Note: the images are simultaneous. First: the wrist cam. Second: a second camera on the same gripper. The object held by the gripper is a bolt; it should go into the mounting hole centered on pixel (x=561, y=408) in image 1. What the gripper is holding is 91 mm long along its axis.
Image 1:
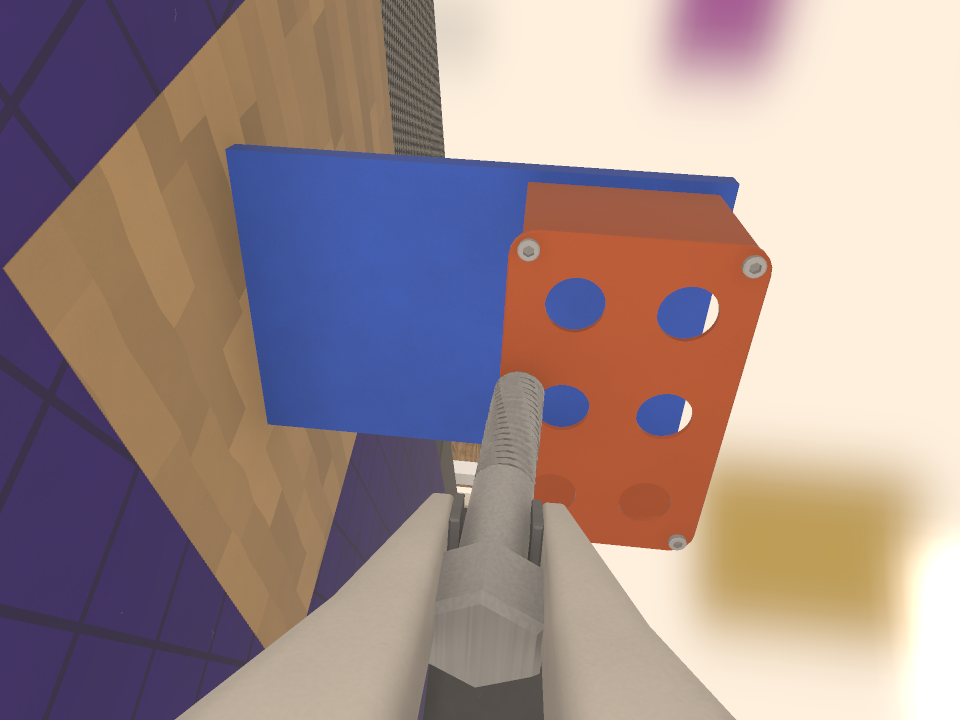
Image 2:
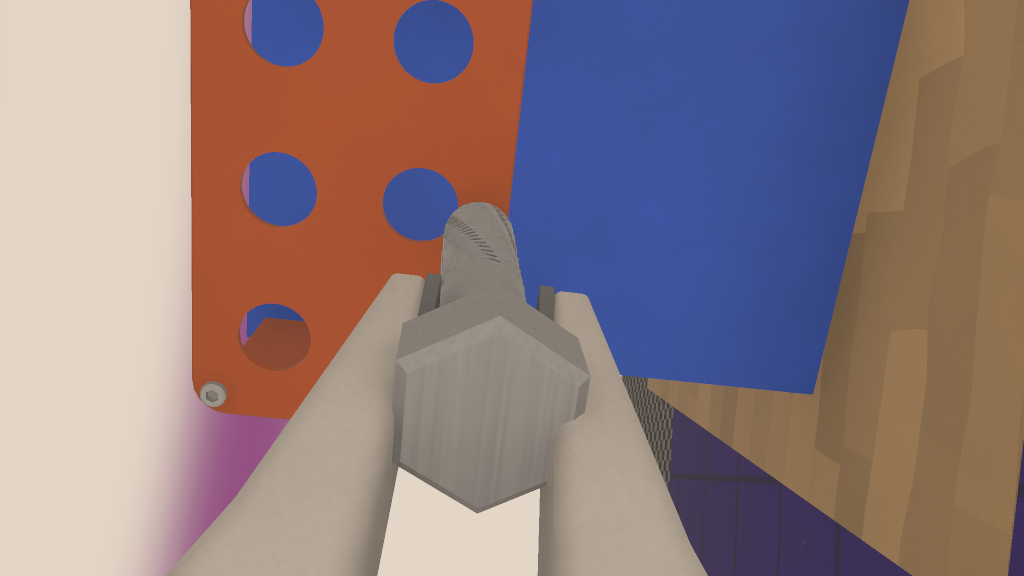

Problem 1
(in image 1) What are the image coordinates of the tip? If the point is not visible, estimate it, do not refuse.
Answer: (519, 391)
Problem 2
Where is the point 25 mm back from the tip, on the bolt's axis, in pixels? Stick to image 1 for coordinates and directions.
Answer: (511, 440)
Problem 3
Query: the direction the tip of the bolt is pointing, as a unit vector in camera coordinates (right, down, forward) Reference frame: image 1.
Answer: [0.14, -0.50, 0.86]
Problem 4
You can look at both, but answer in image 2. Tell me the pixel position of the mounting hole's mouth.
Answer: (420, 205)
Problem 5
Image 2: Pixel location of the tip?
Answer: (478, 234)
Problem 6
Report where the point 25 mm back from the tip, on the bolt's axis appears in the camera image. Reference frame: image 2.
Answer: (480, 267)
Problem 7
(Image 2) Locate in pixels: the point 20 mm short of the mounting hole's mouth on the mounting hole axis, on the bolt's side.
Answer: (410, 227)
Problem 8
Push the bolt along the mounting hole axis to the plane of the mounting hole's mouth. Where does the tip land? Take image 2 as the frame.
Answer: (478, 233)
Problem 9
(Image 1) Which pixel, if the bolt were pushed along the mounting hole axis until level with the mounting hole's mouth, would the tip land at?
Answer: (519, 391)
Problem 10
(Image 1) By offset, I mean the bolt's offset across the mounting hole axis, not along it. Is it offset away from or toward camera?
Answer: Toward
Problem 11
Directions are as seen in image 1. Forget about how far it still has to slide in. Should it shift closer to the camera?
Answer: No
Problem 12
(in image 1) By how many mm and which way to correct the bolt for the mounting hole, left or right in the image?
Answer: 13.3 mm right
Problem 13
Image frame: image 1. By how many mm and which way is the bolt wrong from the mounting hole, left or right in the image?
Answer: 13.3 mm left
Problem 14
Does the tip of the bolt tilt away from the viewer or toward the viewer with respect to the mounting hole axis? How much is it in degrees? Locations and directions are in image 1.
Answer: 1° away
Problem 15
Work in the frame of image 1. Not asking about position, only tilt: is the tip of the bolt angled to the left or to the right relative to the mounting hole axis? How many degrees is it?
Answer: 3° right
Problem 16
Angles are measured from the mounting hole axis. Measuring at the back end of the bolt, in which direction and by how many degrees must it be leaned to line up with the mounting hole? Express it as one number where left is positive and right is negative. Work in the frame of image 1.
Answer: -3°
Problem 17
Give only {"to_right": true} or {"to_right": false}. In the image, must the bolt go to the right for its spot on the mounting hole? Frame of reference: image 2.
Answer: {"to_right": false}
